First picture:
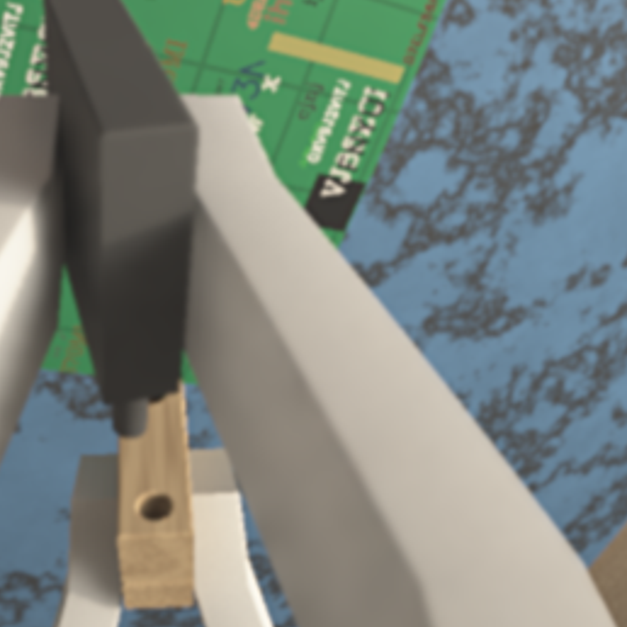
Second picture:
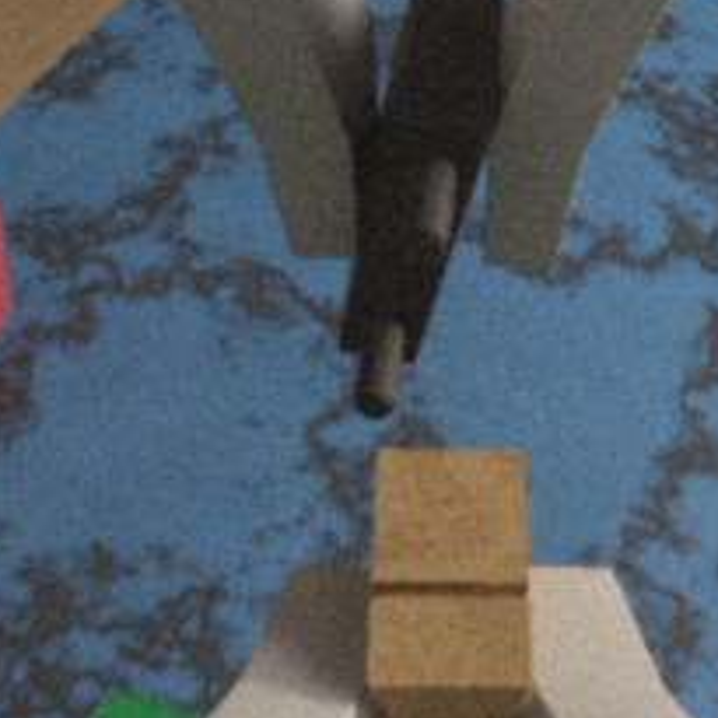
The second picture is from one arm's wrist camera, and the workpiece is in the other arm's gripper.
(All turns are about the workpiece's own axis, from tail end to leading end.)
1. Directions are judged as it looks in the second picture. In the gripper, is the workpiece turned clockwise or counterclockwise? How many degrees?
clockwise, 13°

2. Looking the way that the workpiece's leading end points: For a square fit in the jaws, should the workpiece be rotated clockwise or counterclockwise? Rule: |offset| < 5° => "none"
clockwise

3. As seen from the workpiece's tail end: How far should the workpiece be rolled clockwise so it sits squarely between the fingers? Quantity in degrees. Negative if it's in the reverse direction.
+13

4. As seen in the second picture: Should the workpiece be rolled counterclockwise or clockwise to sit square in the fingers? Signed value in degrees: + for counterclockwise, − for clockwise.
+13
